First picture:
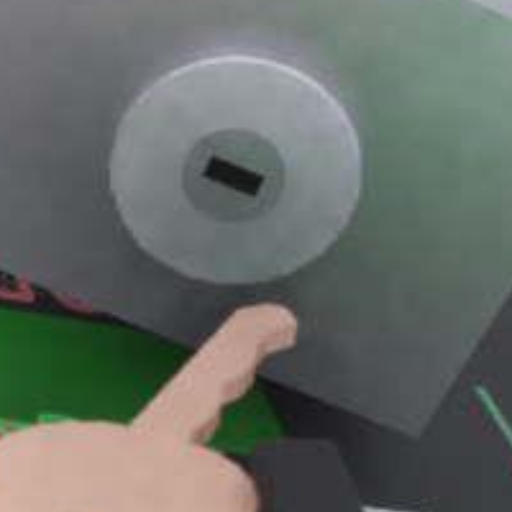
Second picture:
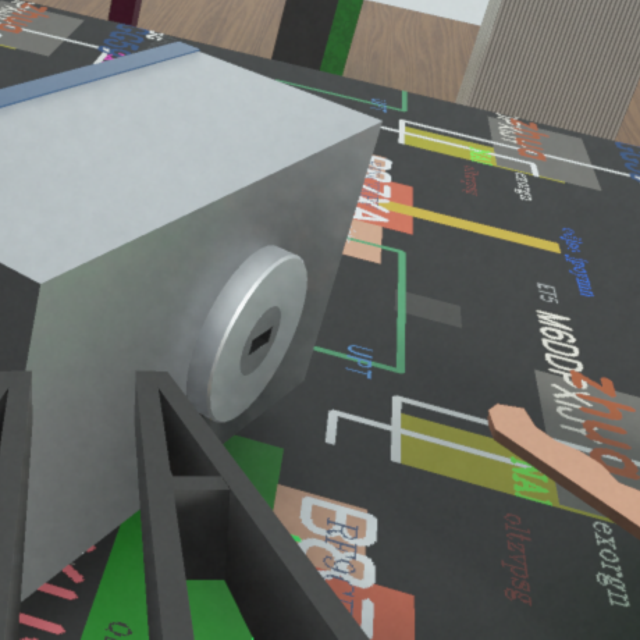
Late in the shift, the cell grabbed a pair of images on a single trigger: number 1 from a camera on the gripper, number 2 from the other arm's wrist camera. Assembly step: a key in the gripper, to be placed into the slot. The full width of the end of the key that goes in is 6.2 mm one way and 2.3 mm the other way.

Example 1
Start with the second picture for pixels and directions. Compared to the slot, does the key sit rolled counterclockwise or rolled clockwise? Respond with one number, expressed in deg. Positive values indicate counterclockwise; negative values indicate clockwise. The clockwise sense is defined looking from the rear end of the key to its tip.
19
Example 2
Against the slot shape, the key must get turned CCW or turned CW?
CW
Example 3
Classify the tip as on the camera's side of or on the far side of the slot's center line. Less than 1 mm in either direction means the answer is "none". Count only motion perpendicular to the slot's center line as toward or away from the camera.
Far side
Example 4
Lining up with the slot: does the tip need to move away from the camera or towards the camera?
Towards
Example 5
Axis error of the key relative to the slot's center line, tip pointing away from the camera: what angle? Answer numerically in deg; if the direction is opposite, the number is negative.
16
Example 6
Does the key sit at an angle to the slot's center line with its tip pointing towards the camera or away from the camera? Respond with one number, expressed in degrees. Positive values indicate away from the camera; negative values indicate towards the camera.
16
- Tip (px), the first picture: [275, 316]
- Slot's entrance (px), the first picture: [233, 176]
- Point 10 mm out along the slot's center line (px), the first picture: [229, 214]
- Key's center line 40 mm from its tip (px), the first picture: [128, 485]
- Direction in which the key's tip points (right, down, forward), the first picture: [0.45, -0.40, 0.80]
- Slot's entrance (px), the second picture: [260, 340]
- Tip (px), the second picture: [492, 412]
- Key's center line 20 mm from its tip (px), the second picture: [611, 492]
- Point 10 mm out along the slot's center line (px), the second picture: [315, 368]
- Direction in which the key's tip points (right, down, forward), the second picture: [-0.57, -0.45, 0.69]
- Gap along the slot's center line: 36 mm
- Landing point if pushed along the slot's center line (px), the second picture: [280, 310]
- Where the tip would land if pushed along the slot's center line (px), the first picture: [284, 164]
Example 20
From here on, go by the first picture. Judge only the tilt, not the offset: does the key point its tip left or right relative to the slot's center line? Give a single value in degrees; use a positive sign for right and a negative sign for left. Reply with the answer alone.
16
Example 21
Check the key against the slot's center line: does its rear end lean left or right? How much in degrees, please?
Left, 16°
